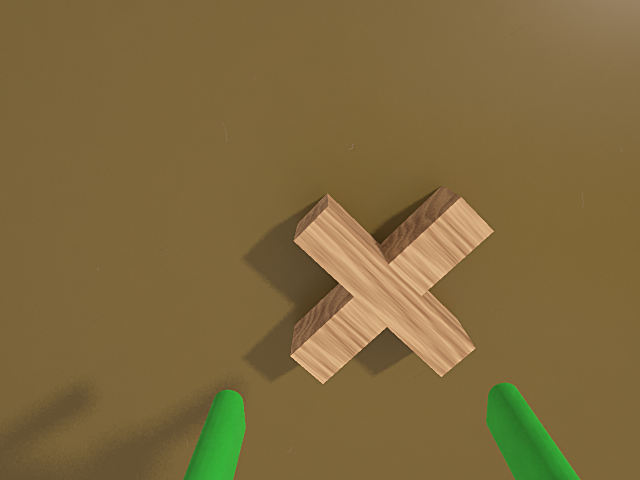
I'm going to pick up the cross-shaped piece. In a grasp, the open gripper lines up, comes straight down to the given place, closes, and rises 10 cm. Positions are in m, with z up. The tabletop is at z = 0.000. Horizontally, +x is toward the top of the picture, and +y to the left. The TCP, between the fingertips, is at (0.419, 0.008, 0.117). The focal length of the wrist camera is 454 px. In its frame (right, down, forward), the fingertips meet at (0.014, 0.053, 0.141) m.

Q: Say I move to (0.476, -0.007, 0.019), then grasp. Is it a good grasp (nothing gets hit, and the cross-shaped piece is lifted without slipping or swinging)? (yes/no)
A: no

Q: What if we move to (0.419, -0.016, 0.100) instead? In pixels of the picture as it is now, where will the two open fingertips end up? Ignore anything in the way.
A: (321, 382) and (538, 376)
